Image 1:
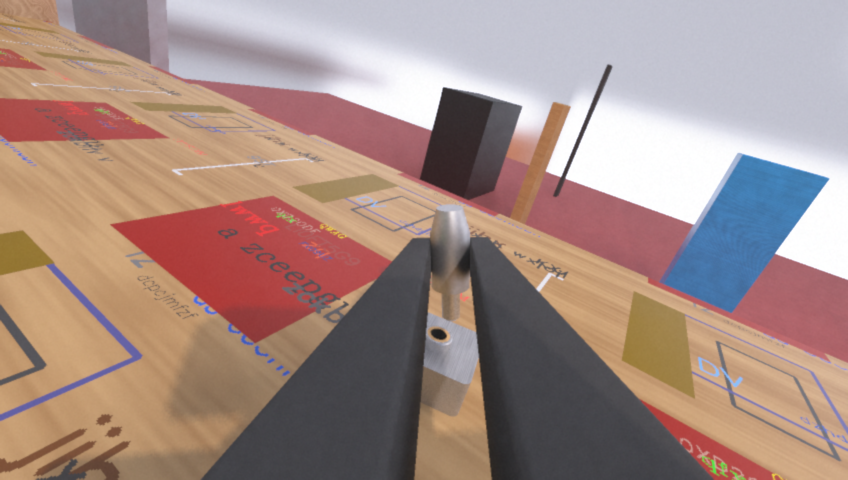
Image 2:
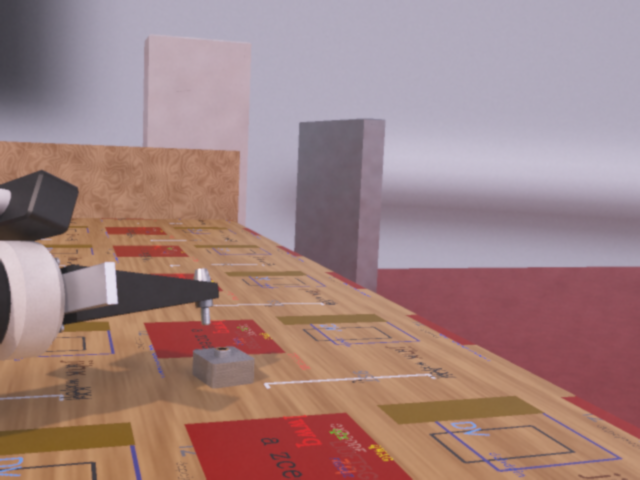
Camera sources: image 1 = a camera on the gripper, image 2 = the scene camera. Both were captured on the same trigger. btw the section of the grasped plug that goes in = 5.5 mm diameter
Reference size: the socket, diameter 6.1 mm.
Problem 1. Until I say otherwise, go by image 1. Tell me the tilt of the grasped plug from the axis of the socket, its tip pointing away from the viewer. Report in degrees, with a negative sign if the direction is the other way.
-1
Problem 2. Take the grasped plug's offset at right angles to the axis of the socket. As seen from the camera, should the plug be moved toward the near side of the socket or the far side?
far
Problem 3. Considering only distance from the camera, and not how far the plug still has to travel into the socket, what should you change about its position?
Move it farther from the camera
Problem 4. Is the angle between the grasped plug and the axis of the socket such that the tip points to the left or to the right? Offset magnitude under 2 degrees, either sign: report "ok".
Right
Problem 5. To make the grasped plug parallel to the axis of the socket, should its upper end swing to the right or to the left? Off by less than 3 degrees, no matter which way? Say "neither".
Right
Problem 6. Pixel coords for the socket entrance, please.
[438, 334]
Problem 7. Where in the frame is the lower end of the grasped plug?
[450, 318]
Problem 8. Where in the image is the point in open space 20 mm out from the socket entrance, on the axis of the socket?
[454, 287]
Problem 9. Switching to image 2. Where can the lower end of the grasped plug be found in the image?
[206, 325]
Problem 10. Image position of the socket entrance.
[222, 348]
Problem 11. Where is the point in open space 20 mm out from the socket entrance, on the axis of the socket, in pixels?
[223, 318]
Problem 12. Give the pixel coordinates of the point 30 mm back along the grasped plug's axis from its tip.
[201, 276]
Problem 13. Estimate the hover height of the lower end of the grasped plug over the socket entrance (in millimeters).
17.3 mm
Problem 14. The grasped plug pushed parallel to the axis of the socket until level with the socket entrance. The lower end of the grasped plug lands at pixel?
[205, 352]
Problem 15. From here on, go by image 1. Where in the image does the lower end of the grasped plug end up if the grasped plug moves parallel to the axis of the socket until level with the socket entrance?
[436, 360]
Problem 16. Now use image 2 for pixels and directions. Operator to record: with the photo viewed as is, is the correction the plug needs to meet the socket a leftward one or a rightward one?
Rightward
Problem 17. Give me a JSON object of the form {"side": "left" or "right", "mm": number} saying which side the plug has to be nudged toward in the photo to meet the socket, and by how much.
{"side": "right", "mm": 10.5}
